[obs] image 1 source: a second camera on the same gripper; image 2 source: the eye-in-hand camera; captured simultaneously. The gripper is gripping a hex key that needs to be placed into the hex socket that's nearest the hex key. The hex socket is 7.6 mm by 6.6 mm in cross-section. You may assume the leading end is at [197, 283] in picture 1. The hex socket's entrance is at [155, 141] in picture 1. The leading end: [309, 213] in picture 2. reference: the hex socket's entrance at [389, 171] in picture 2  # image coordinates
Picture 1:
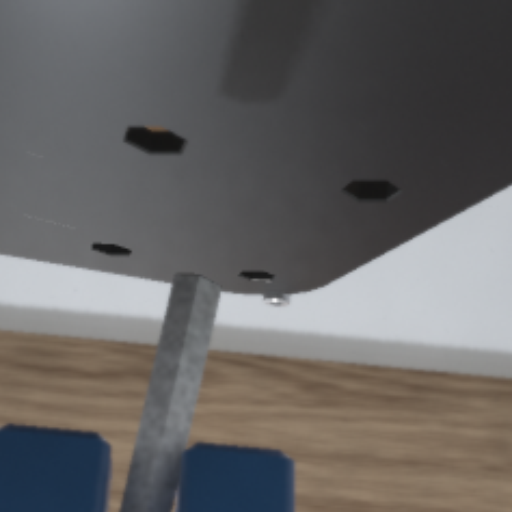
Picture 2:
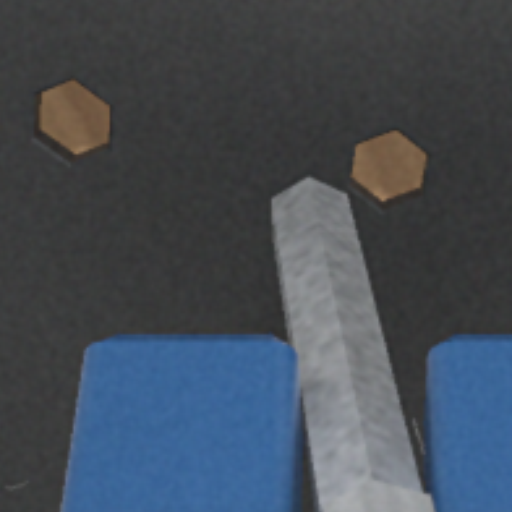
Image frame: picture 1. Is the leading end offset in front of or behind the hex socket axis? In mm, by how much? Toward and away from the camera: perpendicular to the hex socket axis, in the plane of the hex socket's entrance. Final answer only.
behind, 1.9 mm
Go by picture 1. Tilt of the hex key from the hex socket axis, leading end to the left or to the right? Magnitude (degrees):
right, 7.9°
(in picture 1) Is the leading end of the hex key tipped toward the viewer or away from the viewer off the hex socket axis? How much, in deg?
away, 8.9°
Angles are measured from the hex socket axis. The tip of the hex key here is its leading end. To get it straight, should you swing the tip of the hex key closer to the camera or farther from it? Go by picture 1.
closer
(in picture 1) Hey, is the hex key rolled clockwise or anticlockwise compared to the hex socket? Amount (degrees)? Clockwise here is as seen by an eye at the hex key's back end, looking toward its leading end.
anticlockwise, 9.0°
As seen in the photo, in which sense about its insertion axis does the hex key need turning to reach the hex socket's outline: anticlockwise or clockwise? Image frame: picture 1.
clockwise
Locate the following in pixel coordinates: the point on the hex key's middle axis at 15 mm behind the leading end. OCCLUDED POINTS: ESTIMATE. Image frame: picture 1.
[171, 398]
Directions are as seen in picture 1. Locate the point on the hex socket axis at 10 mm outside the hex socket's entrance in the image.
[148, 226]
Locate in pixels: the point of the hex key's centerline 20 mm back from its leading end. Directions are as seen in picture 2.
[338, 359]
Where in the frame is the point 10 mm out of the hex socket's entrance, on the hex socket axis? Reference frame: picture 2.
[390, 210]
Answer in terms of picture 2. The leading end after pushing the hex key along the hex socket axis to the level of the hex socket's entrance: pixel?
[316, 152]
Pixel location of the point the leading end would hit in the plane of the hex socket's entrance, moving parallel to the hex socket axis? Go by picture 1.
[208, 156]
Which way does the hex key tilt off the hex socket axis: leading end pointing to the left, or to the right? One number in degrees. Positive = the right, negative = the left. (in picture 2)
-8.5
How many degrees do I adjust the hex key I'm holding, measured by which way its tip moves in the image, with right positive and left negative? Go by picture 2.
8.5°
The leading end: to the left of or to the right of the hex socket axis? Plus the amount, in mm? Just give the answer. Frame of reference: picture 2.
left, 6.6 mm
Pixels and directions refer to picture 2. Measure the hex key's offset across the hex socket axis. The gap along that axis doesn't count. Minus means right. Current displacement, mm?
6.6 mm
